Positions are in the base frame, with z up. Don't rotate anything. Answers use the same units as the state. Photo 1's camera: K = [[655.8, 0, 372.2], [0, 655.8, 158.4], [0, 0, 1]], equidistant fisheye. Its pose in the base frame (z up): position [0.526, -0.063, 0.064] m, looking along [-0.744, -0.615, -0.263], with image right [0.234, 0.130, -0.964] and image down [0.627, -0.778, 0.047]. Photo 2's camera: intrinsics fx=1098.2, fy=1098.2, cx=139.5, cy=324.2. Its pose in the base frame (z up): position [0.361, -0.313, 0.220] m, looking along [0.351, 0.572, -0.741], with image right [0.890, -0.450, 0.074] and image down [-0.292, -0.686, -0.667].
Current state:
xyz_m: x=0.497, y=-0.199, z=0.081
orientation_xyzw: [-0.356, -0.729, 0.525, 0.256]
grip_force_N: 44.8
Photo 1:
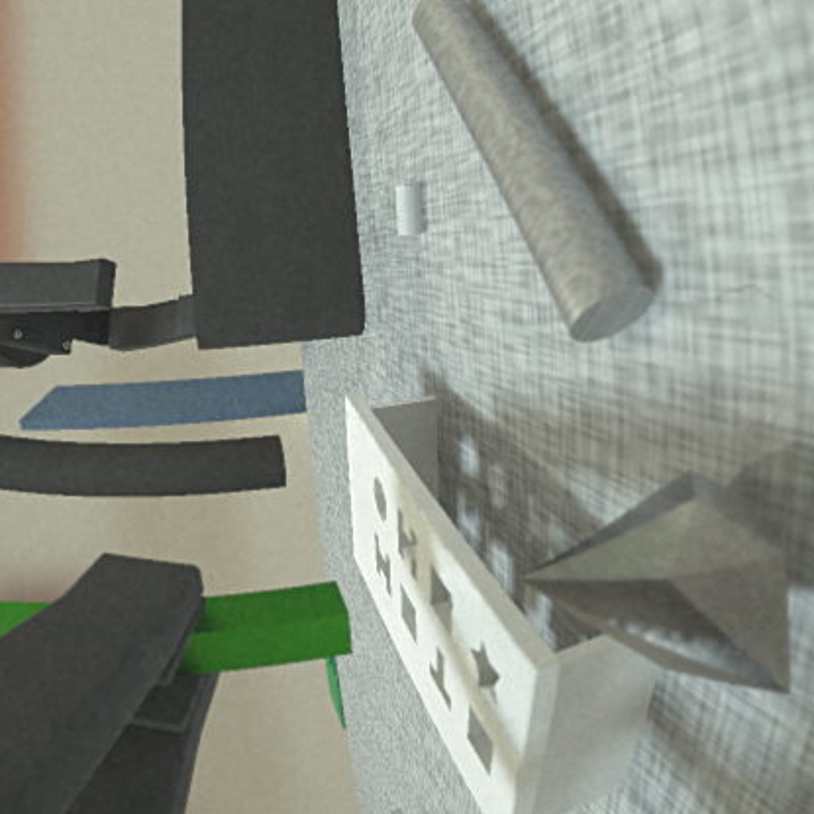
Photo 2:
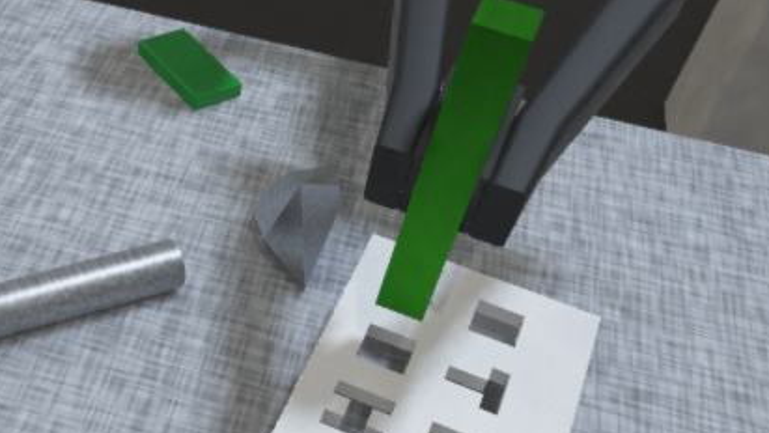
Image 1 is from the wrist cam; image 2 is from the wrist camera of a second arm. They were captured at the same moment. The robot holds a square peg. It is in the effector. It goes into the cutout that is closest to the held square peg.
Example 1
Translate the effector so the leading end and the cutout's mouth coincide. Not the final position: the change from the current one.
x=0.001, y=0.001, z=-0.019

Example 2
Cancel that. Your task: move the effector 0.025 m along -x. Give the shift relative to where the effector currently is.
x=-0.025, y=0.000, z=0.000

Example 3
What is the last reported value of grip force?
44.8 N
